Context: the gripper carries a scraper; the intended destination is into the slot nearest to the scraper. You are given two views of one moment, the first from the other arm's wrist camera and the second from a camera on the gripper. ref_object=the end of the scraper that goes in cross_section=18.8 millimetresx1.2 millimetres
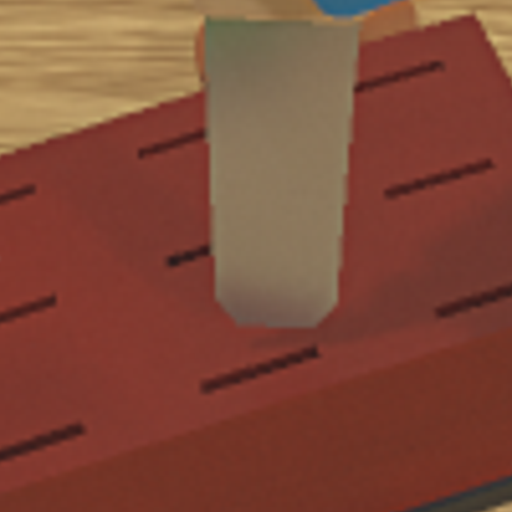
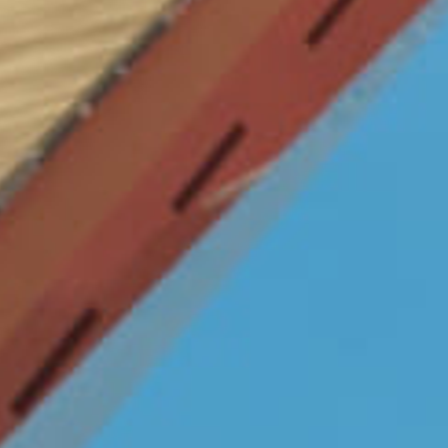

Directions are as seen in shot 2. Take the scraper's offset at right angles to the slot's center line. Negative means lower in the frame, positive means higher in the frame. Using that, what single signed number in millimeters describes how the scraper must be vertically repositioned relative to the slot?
+3.6 mm
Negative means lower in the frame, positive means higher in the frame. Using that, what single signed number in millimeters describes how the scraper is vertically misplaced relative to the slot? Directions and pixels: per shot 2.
-3.6 mm
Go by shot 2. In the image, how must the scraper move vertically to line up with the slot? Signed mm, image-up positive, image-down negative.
+3.6 mm
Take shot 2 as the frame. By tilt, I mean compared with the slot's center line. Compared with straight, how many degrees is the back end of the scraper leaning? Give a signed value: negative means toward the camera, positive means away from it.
-11°
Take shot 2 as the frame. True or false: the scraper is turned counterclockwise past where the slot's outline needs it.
False
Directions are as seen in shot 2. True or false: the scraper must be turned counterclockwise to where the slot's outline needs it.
True
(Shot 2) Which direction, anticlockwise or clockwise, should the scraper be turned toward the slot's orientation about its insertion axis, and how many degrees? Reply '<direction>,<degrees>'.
anticlockwise,17
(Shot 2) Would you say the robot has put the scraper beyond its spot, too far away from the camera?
No
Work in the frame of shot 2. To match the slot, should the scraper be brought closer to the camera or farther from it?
Farther
